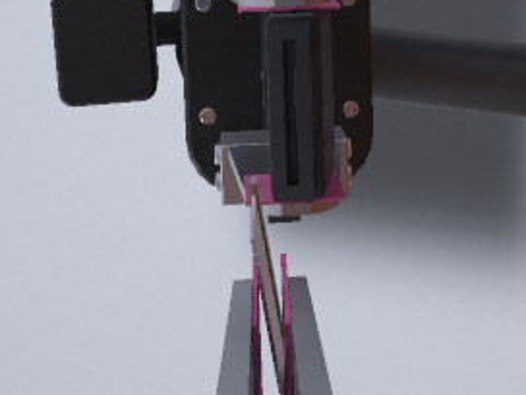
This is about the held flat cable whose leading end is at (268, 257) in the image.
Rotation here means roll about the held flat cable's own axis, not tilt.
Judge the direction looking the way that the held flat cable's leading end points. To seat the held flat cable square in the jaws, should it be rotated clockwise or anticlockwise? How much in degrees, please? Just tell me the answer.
clockwise, 8°

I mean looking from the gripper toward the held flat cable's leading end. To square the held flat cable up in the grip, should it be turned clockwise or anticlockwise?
clockwise

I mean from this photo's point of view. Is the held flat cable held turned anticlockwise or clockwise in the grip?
anticlockwise
